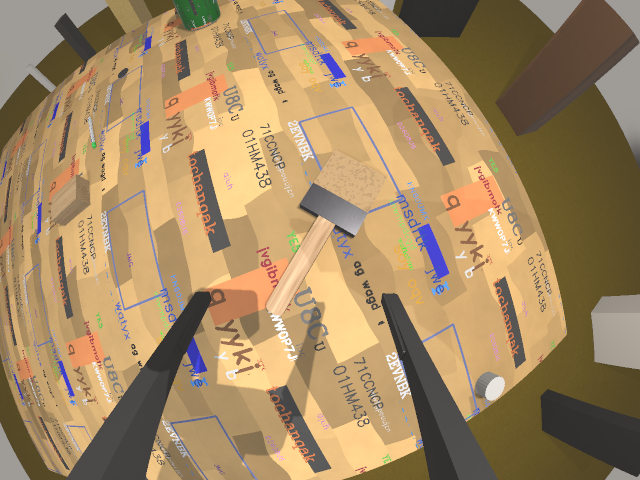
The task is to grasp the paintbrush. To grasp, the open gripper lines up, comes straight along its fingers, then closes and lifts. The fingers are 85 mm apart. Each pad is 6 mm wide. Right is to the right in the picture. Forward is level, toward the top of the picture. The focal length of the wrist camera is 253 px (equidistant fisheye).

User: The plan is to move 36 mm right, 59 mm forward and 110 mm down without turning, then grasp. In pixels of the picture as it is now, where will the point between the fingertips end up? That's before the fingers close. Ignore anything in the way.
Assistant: (342, 228)

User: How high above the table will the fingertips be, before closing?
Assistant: 13 mm

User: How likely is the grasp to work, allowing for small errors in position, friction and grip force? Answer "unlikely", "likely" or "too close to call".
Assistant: too close to call
